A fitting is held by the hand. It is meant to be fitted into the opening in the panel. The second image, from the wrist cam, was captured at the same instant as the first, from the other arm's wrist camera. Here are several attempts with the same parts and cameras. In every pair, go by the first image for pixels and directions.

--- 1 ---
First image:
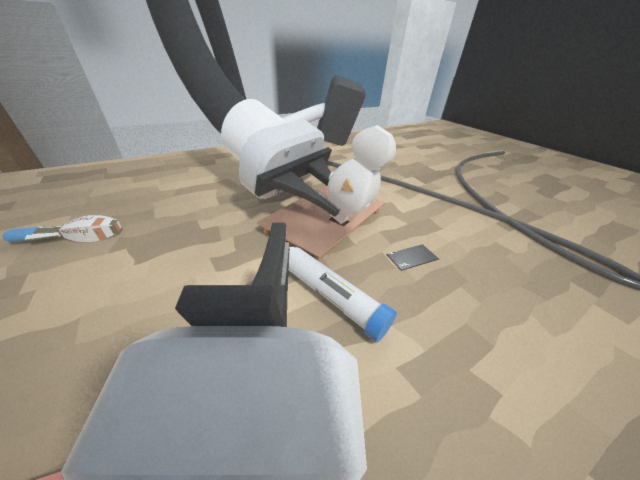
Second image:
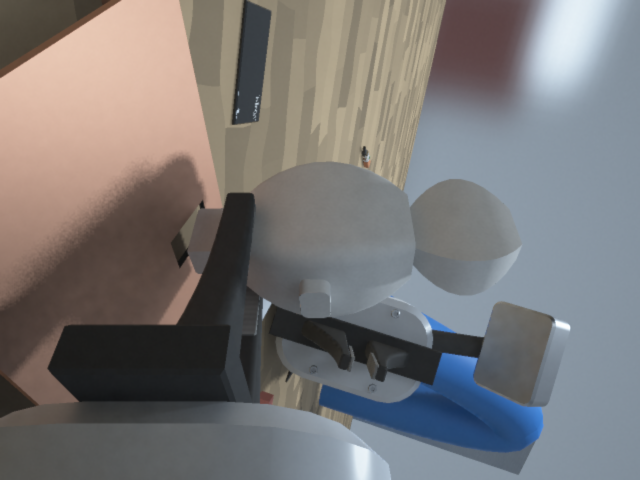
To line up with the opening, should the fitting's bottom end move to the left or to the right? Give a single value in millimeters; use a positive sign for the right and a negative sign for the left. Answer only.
1.5
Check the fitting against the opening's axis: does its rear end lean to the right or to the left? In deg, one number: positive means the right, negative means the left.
17
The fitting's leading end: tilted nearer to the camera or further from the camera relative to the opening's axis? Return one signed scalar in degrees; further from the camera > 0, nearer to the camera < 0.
7
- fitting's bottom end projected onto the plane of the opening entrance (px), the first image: [337, 219]
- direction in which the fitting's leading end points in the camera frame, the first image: [-0.32, 0.64, 0.70]

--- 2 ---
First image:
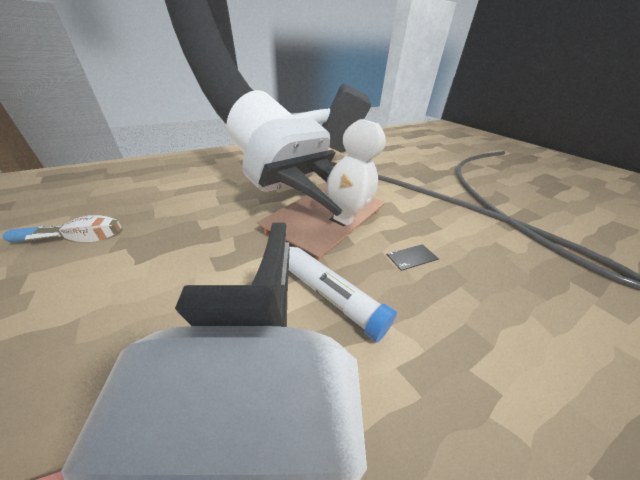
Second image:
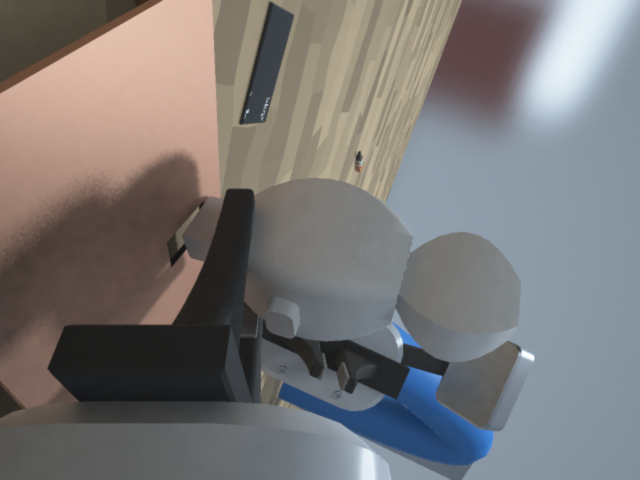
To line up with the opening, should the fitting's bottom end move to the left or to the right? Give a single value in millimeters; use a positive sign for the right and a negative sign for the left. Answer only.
-3.1
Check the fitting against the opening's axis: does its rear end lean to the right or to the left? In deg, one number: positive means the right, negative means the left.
7
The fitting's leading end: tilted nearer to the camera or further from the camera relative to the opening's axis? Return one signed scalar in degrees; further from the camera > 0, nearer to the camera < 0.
-4
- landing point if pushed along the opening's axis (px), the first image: [342, 221]
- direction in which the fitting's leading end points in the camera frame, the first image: [-0.18, 0.81, 0.56]

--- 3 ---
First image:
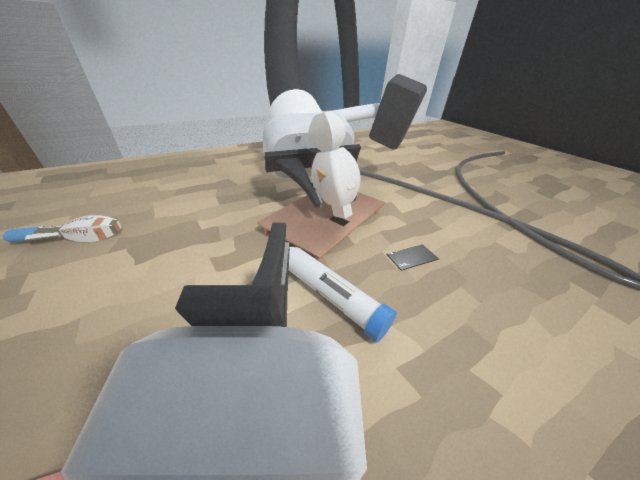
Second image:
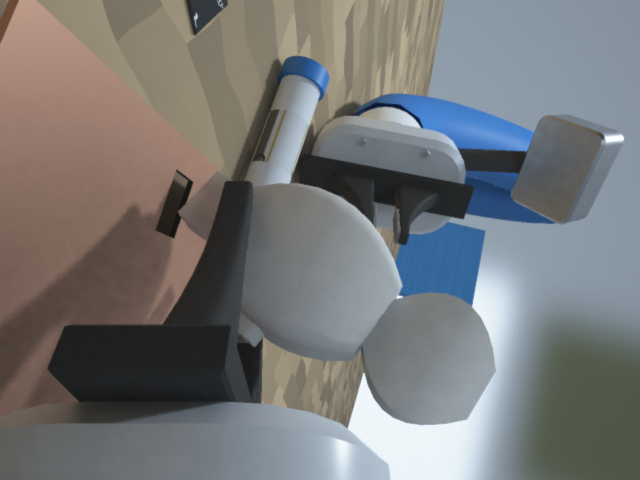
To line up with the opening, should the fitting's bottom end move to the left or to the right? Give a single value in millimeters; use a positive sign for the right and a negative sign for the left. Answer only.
-2.8
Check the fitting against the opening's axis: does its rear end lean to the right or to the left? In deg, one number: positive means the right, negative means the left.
-17
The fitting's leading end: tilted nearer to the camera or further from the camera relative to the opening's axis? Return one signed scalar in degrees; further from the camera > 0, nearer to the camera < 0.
-11
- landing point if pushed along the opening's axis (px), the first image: [342, 221]
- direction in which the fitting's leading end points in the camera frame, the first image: [0.22, 0.88, 0.42]

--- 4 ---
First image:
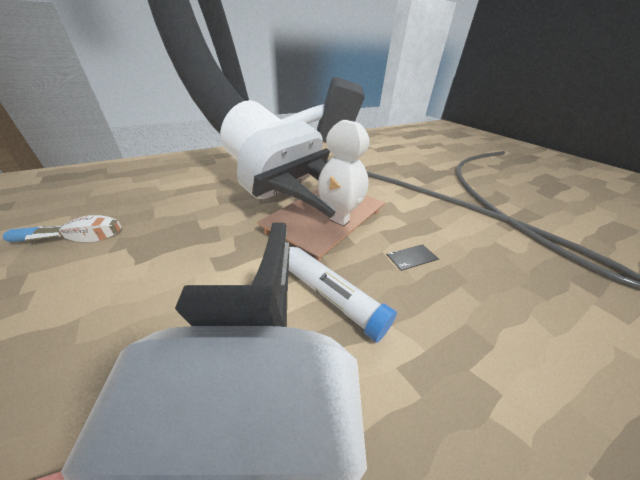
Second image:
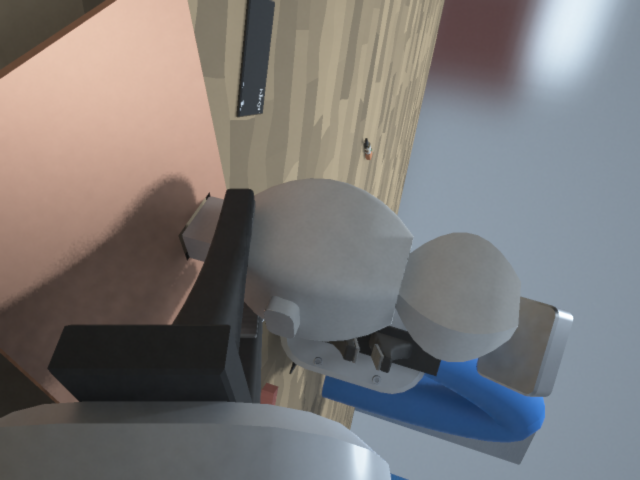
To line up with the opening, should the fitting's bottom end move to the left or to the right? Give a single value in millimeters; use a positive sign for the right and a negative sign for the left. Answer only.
0.0
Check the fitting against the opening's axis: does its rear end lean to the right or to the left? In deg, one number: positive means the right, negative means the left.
0
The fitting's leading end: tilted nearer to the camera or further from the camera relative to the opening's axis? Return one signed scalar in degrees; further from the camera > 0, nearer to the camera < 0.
0
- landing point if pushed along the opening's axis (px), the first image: [339, 220]
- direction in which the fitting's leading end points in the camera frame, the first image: [-0.04, 0.79, 0.62]

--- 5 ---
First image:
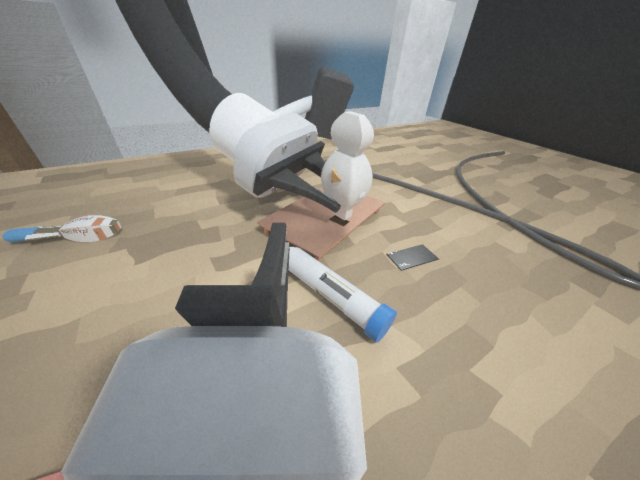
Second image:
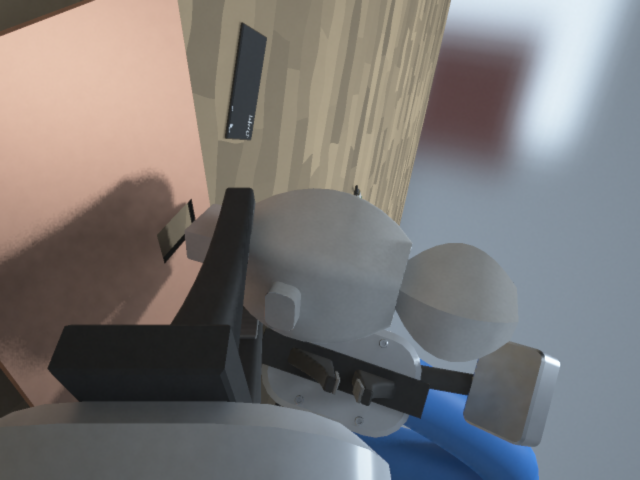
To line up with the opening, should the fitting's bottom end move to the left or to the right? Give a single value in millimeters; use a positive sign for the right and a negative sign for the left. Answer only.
-1.7
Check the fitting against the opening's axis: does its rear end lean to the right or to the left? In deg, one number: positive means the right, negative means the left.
0
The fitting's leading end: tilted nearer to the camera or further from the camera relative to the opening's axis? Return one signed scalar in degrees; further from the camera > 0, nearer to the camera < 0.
1
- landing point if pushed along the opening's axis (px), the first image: [341, 220]
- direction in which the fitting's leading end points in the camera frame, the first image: [-0.05, 0.77, 0.63]
